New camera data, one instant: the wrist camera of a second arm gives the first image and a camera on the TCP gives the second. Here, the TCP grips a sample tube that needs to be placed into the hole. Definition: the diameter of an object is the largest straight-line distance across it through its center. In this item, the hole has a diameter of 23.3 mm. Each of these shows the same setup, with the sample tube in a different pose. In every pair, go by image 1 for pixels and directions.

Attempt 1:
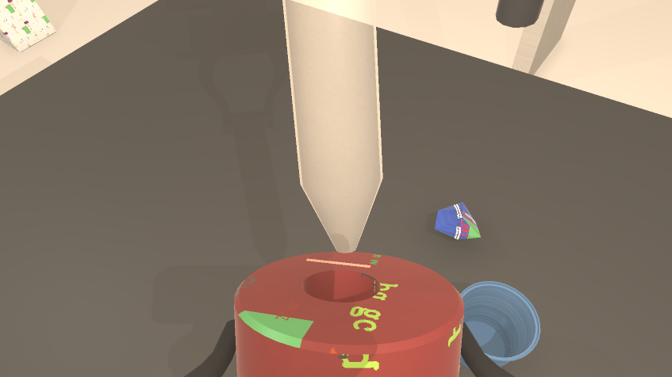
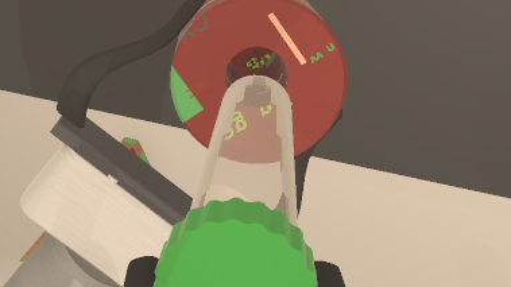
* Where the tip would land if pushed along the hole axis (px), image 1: (345, 287)
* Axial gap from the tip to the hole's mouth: 12 mm

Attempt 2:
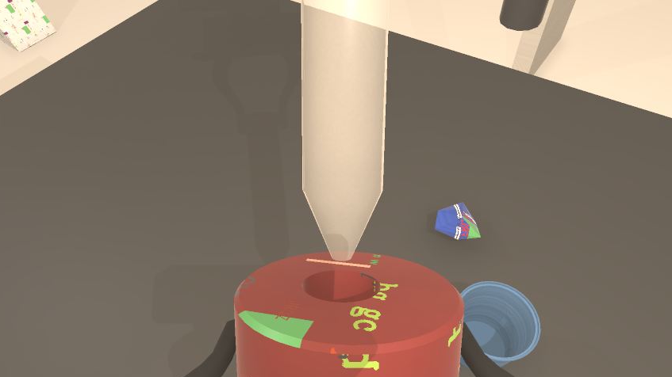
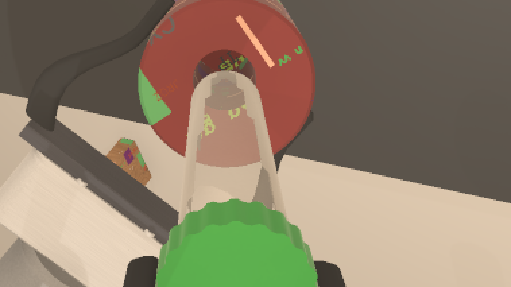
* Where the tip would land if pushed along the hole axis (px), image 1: (341, 284)
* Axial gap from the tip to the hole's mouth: 9 mm

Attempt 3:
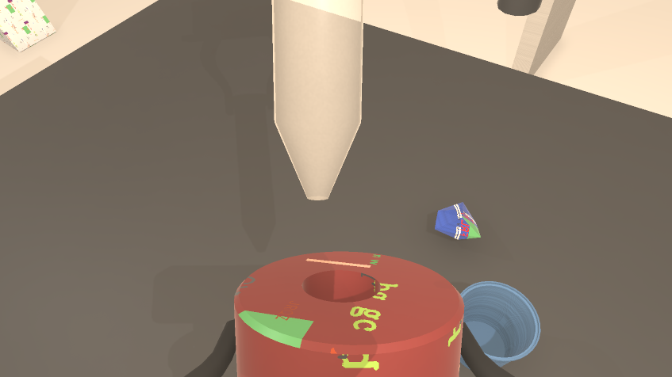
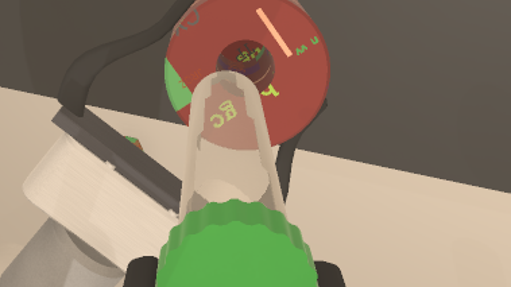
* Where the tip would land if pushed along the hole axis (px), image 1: (317, 291)
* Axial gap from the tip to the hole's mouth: 27 mm

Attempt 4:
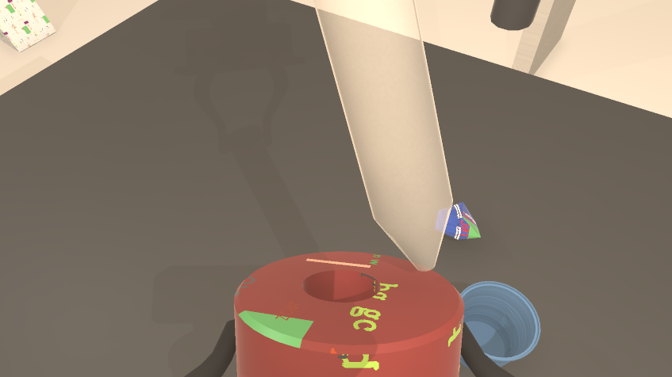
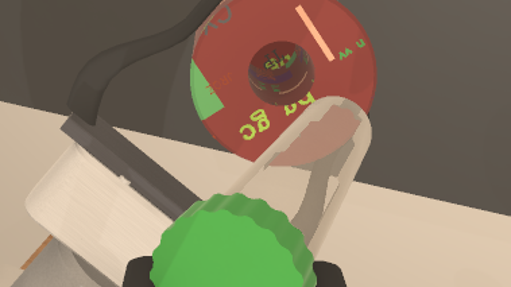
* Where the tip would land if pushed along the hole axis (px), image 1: (424, 280)
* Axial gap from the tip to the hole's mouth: 5 mm

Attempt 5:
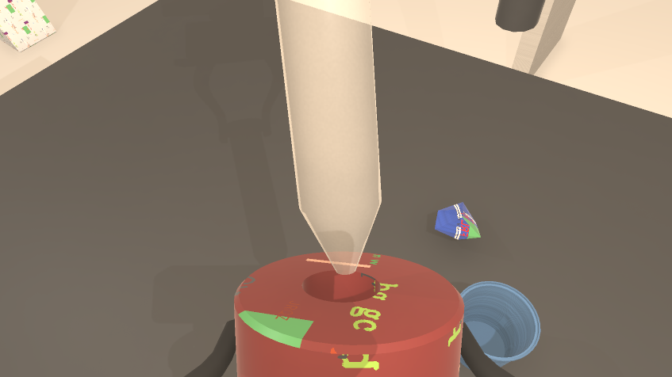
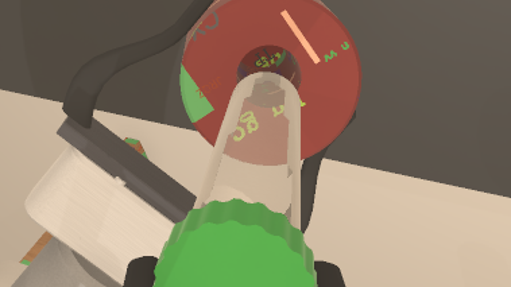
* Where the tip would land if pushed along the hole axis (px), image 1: (345, 288)
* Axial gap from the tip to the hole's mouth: 6 mm

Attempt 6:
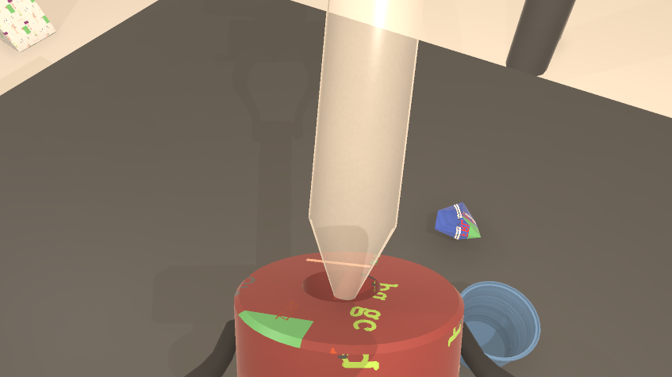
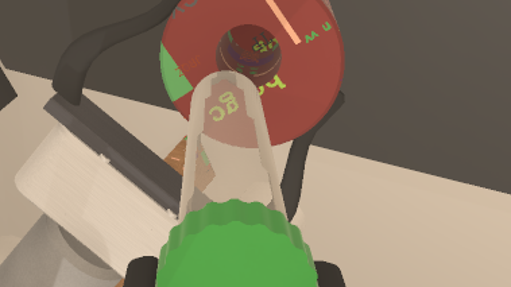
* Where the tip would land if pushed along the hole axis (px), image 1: (344, 305)
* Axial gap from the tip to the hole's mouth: 3 mm
